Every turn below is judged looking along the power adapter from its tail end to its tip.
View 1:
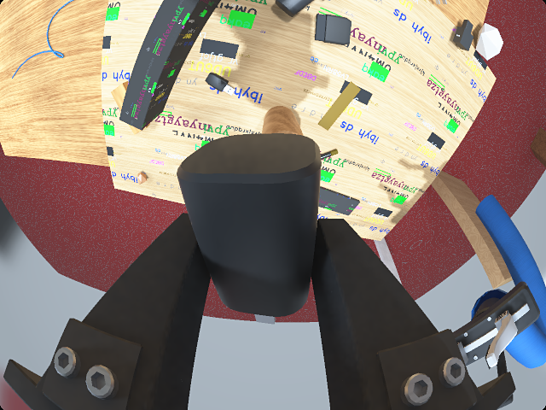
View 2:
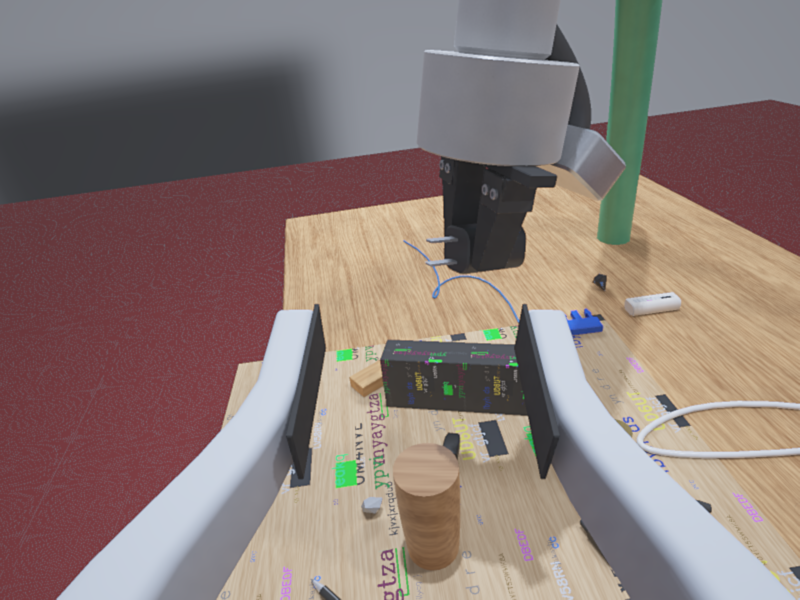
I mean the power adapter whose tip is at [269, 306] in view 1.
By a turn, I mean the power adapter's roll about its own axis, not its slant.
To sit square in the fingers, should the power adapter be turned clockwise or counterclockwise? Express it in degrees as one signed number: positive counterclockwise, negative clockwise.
10
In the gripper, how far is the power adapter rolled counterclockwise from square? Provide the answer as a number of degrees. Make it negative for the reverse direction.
-10
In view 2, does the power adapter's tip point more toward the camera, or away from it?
Toward
